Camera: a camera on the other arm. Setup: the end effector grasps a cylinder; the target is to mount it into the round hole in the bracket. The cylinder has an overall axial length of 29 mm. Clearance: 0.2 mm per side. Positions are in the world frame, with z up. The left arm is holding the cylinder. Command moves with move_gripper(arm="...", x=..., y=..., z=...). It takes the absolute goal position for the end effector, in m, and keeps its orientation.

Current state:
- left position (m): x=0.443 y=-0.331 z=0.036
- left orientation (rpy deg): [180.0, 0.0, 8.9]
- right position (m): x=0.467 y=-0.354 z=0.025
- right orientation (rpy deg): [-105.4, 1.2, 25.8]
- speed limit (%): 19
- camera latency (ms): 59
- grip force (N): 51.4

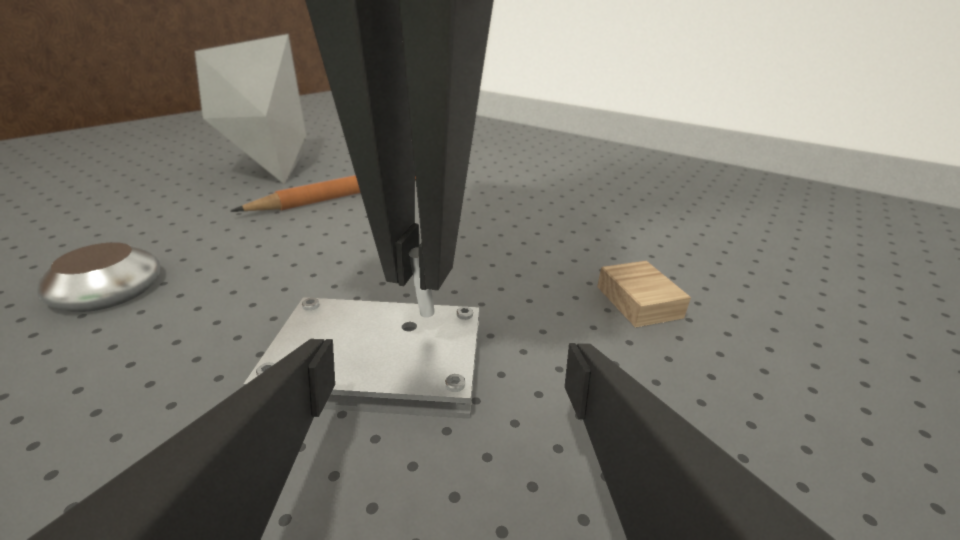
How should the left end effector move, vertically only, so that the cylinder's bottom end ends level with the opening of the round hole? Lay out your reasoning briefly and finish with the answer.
Now at x=0.443 y=-0.331 z=0.036
Move by x=0.000 y=0.000 z=-0.008
x: 0.443 + 0.000 = 0.443
y: -0.331 + 0.000 = -0.331
z: 0.036 - 0.008 = 0.028
=> move_gripper(arm="left", x=0.443, y=-0.331, z=0.028)
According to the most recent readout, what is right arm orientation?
[-105.4, 1.2, 25.8]
